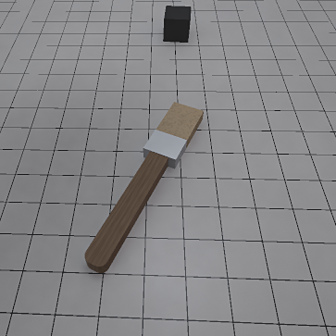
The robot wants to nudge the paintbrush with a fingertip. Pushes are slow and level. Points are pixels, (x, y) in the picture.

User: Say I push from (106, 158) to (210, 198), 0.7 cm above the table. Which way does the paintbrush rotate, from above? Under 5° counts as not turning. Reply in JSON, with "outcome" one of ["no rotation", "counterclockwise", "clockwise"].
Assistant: {"outcome": "counterclockwise"}
